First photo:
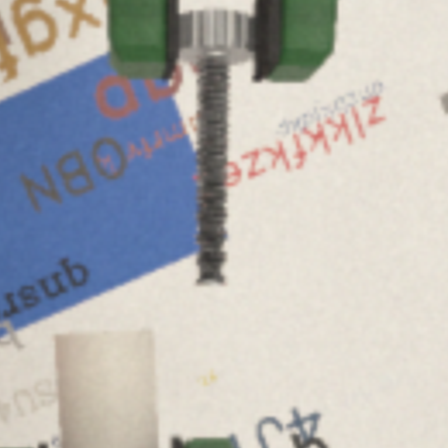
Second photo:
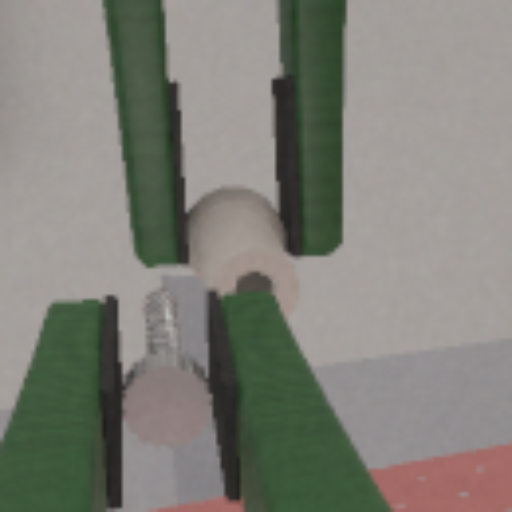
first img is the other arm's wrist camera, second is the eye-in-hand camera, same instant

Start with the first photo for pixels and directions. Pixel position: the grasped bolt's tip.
(210, 285)

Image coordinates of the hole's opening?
(103, 331)

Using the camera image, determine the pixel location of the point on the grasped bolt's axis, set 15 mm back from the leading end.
(212, 153)

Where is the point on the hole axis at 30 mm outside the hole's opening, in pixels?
(89, 66)

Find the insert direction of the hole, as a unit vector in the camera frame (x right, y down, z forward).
[0.04, 0.99, 0.14]

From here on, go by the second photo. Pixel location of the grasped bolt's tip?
(160, 301)

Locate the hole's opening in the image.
(255, 292)

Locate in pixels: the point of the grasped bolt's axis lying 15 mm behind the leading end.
(163, 350)

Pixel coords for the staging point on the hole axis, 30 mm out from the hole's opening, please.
(296, 393)

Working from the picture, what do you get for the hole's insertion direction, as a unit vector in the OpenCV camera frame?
[-0.13, -0.39, 0.91]

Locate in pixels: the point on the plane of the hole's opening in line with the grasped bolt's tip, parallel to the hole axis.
(157, 288)

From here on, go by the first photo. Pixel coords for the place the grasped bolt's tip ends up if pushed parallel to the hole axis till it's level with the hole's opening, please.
(212, 326)

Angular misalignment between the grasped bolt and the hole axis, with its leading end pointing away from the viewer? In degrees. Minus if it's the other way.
0

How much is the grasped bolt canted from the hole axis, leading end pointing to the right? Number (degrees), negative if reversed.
-3

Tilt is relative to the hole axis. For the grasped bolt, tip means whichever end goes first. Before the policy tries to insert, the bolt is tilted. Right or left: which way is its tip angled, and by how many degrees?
Left, 3 degrees
